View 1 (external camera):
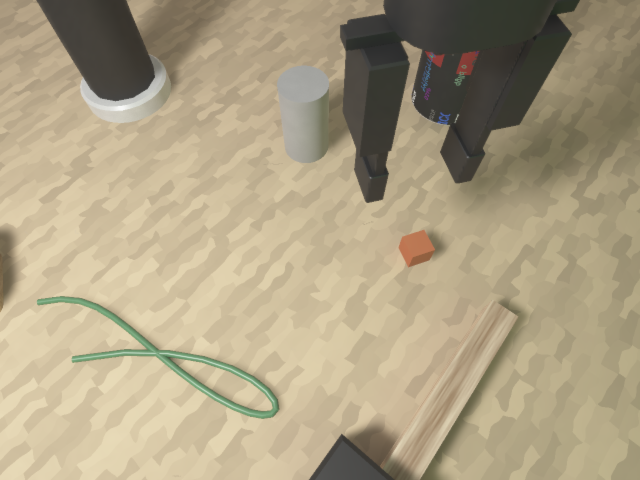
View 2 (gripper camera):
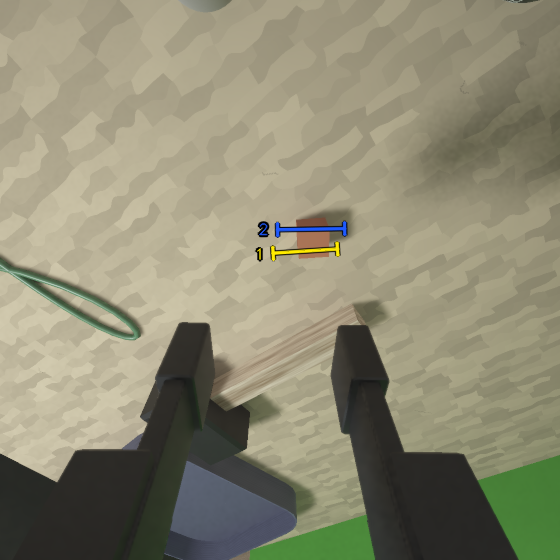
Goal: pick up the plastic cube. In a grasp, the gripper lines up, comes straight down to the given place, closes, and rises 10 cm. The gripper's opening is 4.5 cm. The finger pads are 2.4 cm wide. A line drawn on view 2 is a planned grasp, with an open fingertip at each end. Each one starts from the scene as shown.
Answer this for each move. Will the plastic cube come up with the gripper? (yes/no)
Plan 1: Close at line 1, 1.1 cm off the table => yes
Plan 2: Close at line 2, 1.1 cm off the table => yes
